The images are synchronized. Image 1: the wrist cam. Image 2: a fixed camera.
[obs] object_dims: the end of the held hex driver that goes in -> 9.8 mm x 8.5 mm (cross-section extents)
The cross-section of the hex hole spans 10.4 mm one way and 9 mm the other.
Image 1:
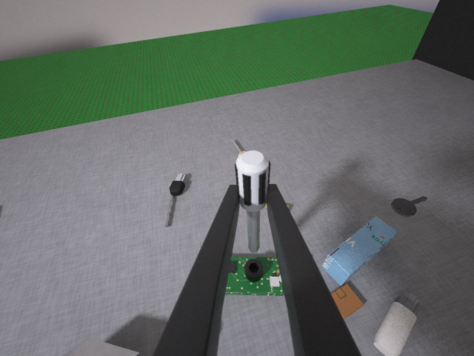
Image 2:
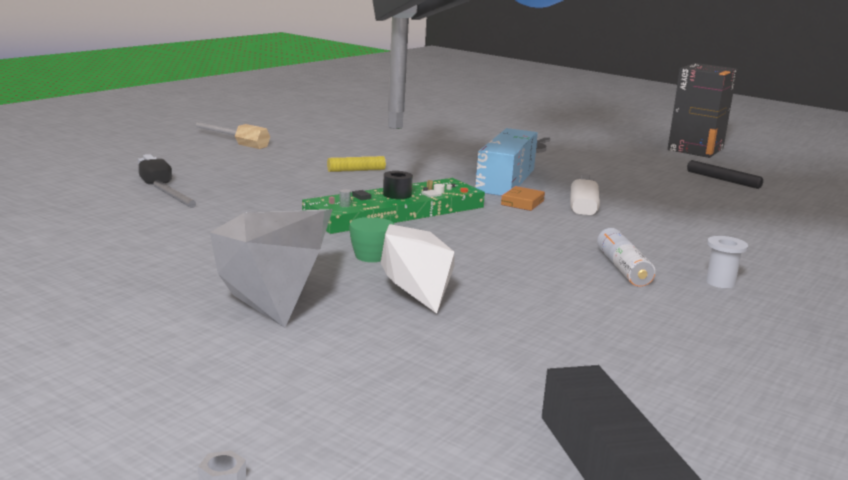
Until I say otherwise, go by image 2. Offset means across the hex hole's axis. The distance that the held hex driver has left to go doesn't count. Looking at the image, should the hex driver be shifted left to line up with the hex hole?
No
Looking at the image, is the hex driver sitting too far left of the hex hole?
Yes
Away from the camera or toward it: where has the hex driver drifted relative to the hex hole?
Away from it
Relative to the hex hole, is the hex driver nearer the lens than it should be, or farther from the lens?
Farther
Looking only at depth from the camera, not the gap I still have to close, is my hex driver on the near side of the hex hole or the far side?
It's on the far side.
